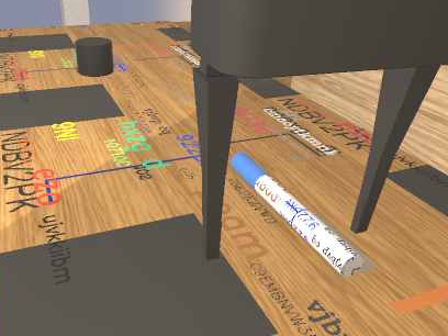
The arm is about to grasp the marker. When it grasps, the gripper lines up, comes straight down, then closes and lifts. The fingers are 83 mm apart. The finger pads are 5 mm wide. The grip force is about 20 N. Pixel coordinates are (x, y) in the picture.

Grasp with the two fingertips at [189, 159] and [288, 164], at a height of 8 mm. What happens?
It slips out as the fingers close.
